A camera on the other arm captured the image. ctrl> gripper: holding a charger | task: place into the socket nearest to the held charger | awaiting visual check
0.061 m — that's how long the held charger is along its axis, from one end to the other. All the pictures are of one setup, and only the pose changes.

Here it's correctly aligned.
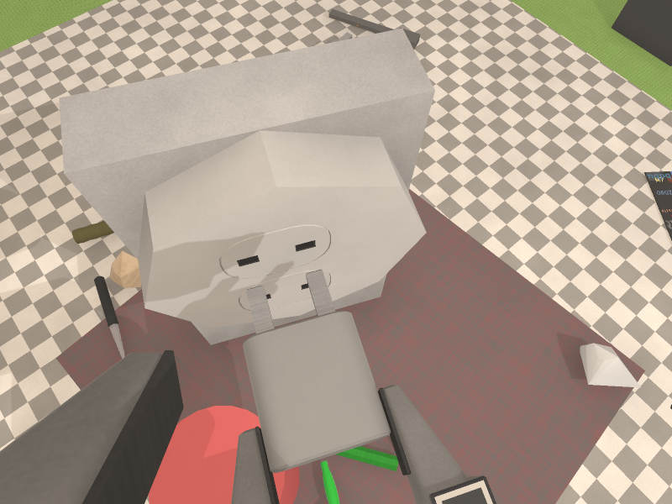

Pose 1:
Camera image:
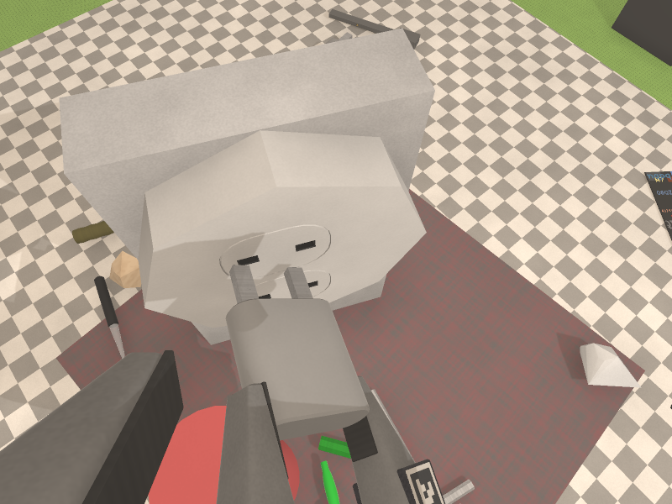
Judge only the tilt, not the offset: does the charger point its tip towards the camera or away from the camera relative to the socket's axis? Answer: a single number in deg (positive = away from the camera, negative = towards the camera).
9

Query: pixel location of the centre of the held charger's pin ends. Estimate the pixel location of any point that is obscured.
(266, 268)

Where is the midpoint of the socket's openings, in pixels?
(277, 253)

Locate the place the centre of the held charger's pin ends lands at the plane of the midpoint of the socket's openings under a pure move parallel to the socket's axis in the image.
(264, 259)

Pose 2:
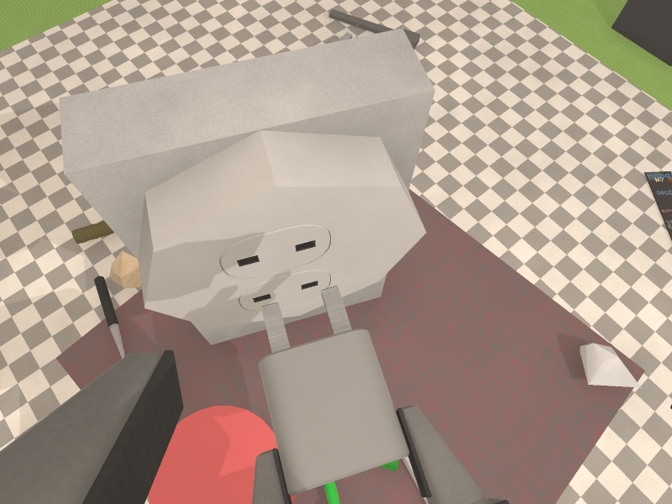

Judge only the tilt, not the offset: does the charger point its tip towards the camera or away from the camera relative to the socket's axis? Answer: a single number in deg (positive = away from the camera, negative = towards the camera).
0

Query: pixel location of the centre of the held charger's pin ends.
(299, 297)

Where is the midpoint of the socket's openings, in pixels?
(277, 253)

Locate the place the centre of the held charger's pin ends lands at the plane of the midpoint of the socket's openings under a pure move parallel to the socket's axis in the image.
(286, 251)

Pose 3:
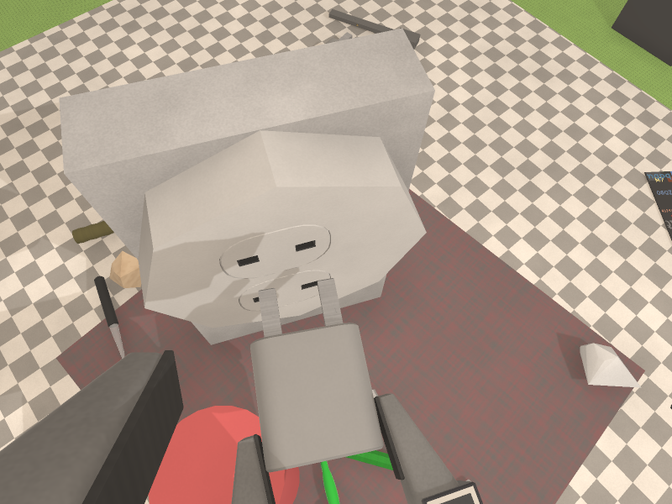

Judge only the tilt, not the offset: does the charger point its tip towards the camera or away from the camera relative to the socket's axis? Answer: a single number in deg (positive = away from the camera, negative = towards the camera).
-4

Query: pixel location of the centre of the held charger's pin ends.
(296, 285)

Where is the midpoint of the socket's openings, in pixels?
(277, 253)

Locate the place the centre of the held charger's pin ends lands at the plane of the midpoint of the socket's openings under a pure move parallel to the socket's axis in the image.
(287, 255)

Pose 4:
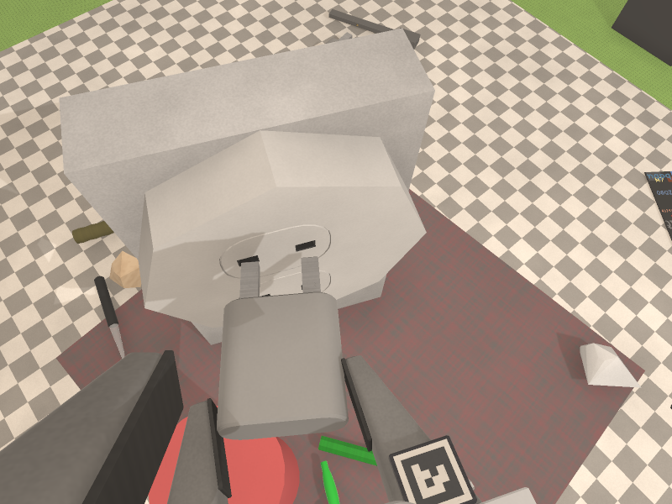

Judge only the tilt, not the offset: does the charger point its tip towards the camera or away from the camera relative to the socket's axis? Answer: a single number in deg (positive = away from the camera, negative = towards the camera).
10

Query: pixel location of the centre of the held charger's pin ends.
(280, 261)

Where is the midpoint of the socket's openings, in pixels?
(277, 253)

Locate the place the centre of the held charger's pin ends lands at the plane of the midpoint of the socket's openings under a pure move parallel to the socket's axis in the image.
(278, 253)

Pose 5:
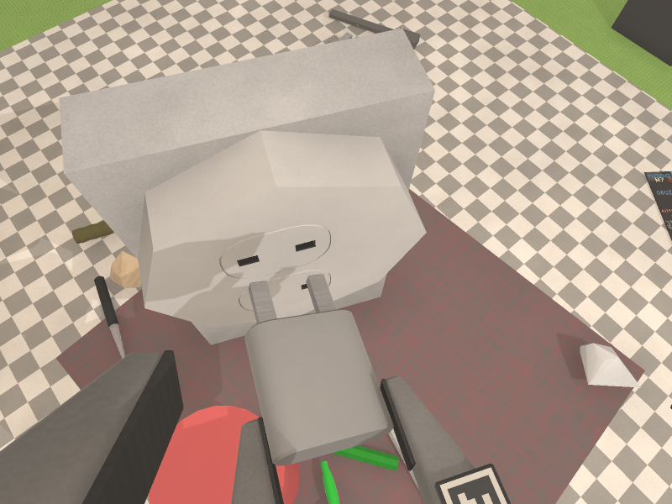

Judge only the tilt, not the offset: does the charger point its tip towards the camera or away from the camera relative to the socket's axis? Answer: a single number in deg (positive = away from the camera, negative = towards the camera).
7

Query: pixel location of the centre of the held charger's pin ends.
(286, 280)

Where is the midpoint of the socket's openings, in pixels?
(277, 253)

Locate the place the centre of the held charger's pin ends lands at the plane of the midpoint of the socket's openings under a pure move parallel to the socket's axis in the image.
(279, 255)

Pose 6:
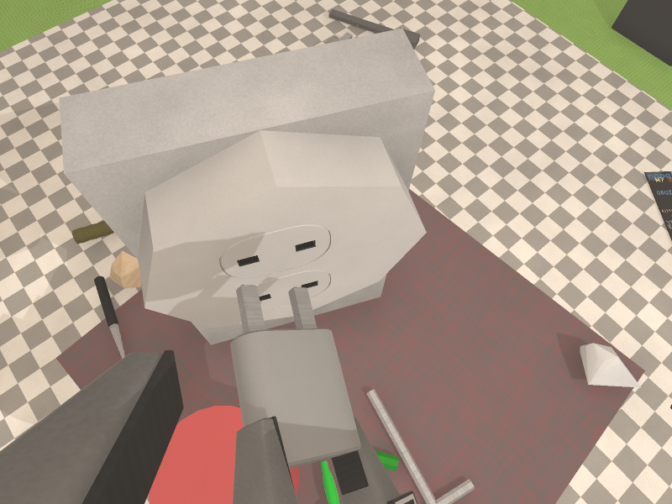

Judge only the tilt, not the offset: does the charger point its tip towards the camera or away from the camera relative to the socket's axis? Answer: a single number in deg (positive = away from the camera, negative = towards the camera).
-1

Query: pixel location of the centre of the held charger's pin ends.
(272, 287)

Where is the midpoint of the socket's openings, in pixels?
(277, 253)

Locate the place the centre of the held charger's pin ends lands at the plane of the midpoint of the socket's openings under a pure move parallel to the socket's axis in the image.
(265, 260)

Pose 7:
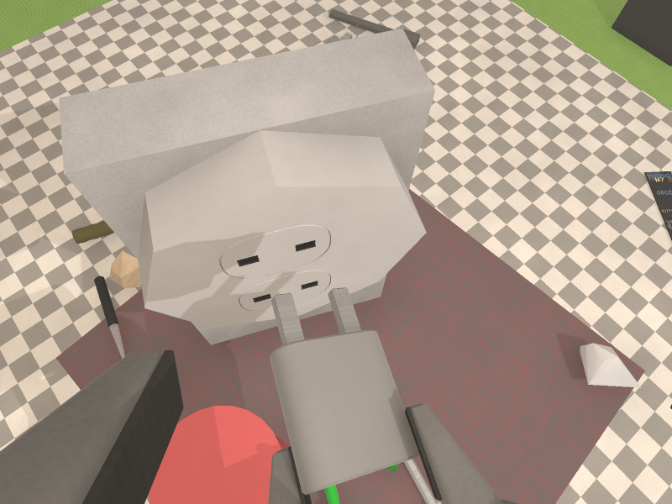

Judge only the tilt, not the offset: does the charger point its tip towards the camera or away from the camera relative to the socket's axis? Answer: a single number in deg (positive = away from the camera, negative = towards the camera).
0

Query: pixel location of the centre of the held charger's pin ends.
(310, 292)

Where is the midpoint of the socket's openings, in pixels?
(277, 253)

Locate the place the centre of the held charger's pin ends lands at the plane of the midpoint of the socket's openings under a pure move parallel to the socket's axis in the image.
(295, 244)
